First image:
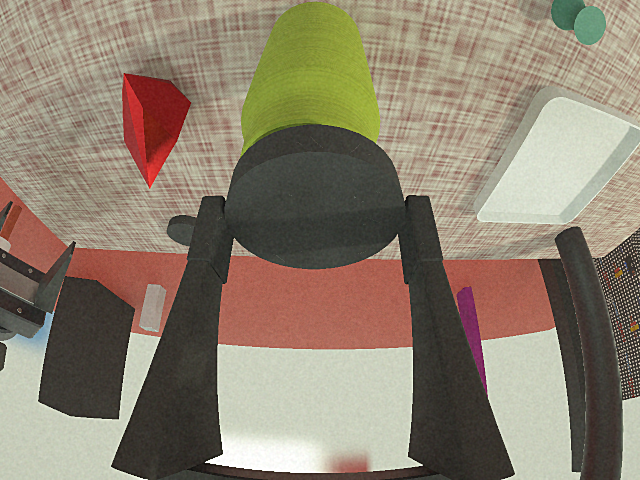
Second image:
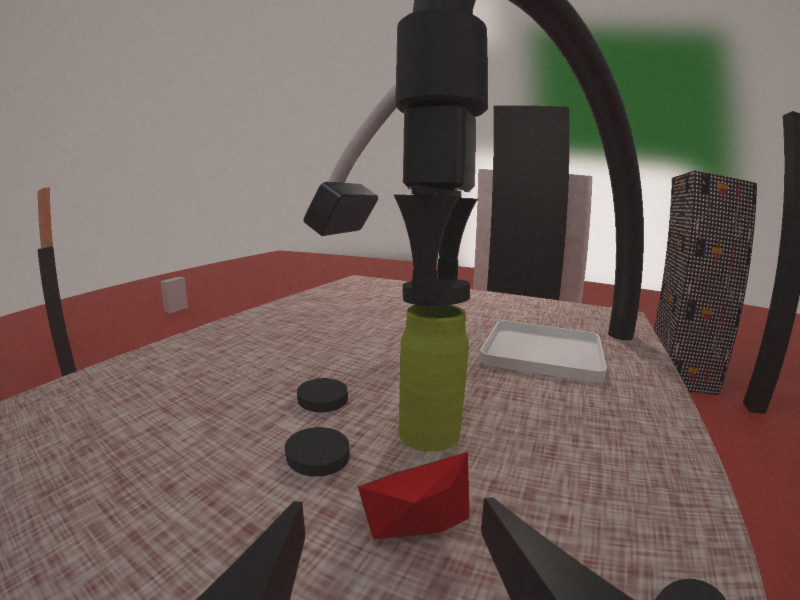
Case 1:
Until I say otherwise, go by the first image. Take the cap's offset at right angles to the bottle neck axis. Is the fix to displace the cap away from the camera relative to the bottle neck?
Yes
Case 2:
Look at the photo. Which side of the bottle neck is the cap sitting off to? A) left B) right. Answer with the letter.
B
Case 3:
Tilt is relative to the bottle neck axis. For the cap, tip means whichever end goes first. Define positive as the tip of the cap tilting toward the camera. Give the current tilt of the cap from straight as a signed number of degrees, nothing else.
-5
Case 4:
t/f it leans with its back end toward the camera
true
